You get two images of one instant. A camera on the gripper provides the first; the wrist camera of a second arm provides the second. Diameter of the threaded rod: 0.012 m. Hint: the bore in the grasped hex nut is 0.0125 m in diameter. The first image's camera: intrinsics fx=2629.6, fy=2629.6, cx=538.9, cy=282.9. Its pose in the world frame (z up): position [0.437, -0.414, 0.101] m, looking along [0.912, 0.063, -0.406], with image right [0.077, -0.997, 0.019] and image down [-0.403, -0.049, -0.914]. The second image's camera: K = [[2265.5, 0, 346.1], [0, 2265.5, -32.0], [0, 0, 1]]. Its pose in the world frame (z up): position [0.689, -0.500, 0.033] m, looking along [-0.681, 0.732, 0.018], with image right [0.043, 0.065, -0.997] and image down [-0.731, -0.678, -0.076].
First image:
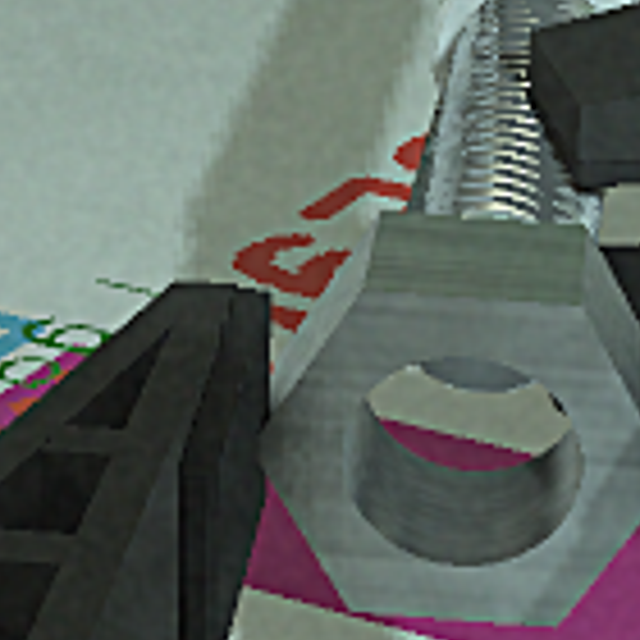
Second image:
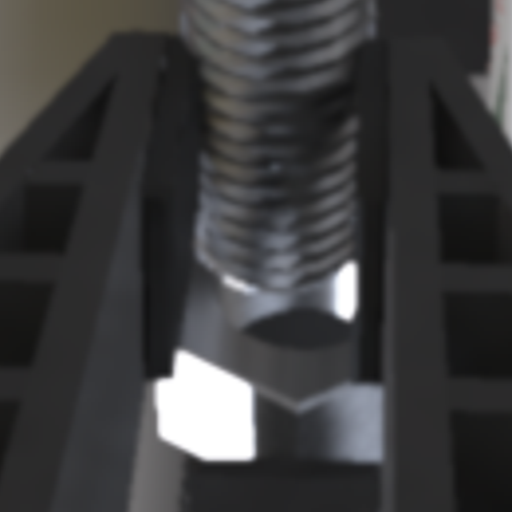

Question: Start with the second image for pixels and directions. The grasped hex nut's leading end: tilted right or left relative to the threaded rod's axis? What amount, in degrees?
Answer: 0°
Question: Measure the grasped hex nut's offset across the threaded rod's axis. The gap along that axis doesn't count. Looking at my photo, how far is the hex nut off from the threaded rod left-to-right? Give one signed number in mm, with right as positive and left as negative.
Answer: +1.6 mm
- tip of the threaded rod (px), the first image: (484, 307)
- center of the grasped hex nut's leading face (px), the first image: (474, 373)
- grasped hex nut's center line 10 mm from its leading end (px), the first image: (462, 461)
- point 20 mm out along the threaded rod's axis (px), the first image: (445, 482)
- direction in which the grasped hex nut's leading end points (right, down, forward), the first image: [0.04, -0.43, 0.90]
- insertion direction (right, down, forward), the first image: [0.08, -0.43, 0.90]
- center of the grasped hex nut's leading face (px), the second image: (304, 278)
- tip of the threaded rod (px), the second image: (279, 229)
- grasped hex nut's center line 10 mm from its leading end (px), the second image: (303, 372)
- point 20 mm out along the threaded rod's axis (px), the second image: (281, 409)
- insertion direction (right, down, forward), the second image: [0.01, -0.73, -0.68]
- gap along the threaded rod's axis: 5.0 mm
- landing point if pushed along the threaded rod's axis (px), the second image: (304, 230)
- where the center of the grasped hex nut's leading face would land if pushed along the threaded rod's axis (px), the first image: (483, 332)
